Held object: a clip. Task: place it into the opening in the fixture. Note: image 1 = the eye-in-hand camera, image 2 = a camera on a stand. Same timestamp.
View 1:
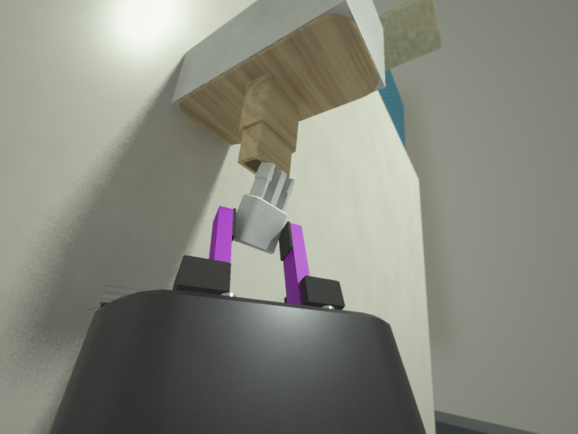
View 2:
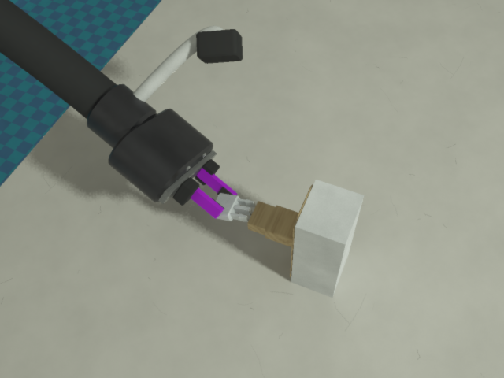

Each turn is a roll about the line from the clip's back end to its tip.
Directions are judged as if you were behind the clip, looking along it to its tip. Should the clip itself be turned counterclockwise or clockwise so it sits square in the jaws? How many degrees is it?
Counterclockwise, 30°

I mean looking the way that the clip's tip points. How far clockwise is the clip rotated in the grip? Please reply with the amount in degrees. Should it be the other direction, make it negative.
30
